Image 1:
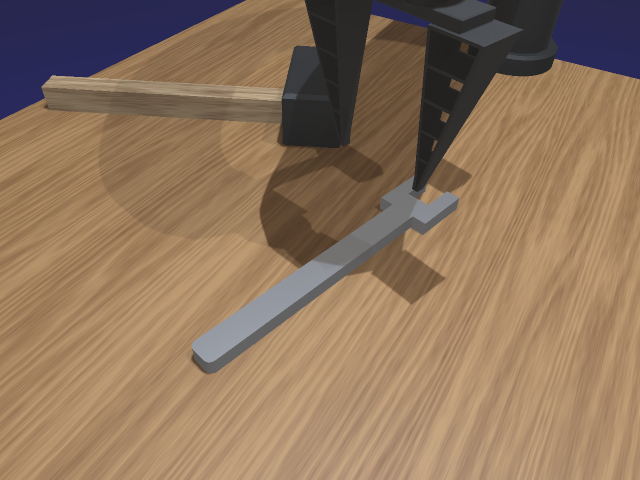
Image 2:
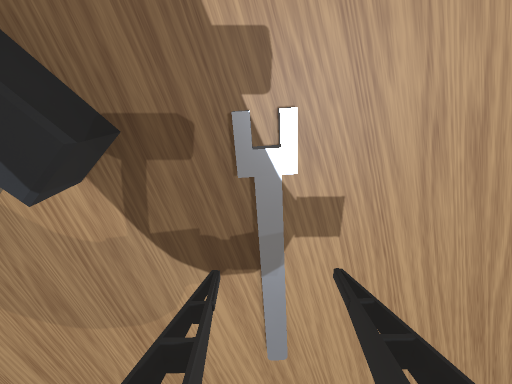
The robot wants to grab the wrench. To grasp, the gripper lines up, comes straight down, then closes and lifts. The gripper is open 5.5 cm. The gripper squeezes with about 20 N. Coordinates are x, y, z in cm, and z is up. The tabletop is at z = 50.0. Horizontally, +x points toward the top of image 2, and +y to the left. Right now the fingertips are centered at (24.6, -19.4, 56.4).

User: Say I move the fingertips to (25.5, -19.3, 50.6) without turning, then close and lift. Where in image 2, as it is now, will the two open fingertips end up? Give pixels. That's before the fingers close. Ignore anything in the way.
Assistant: (229, 208) and (308, 207)

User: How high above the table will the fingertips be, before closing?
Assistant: 0.6 cm

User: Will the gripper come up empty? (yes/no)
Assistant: no

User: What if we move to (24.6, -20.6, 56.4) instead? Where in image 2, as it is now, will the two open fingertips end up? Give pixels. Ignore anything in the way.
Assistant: (245, 274) and (358, 272)
